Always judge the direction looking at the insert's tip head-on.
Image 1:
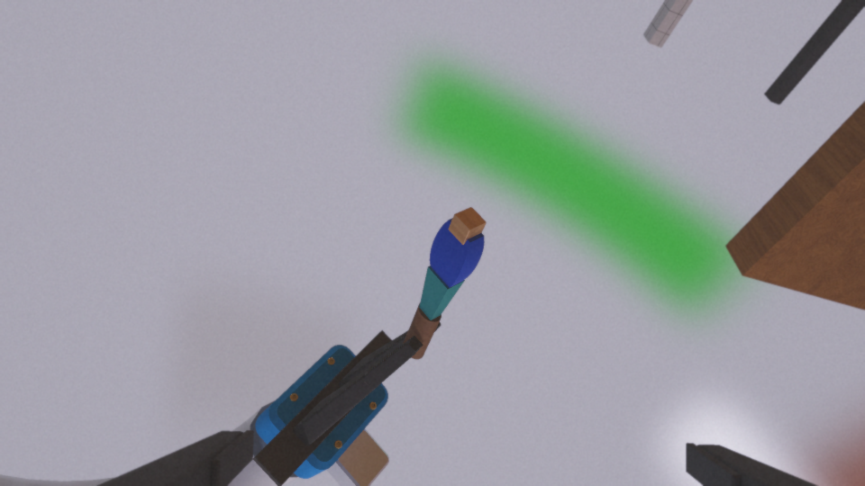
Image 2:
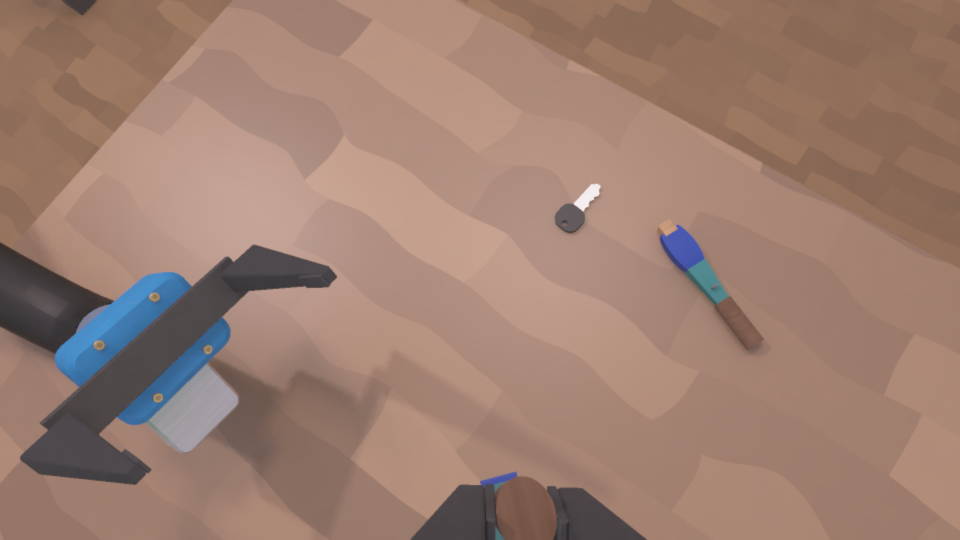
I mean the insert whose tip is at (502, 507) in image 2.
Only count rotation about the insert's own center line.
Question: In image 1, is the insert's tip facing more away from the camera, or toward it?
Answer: toward

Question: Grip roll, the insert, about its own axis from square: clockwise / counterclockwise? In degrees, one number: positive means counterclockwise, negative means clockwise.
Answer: -16
